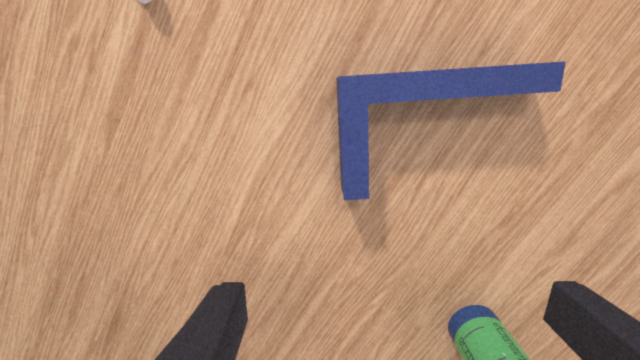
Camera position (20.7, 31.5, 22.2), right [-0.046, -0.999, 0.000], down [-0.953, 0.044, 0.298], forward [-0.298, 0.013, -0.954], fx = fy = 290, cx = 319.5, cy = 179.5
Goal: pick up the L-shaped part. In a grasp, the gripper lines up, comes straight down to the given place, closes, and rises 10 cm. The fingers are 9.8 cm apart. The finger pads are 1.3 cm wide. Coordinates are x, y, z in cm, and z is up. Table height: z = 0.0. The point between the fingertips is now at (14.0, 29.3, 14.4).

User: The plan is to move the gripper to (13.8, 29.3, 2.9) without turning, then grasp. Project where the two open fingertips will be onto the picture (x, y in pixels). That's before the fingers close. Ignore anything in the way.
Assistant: (286, 190) and (425, 190)

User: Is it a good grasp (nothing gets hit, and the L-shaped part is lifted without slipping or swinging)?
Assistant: Yes.

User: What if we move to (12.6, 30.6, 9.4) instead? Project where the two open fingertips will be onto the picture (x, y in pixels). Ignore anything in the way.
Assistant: (248, 255) and (441, 255)

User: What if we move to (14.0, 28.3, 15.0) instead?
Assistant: (274, 314) and (594, 313)

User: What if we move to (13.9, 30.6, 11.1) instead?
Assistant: (235, 251) and (460, 250)

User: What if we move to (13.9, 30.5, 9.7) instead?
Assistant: (245, 237) and (448, 236)

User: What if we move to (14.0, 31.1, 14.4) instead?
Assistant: (192, 303) and (491, 302)

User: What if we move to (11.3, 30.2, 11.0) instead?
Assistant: (253, 299) and (463, 298)

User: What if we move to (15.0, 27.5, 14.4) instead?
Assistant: (299, 272) and (610, 271)

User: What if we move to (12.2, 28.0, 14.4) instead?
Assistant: (289, 343) and (574, 342)
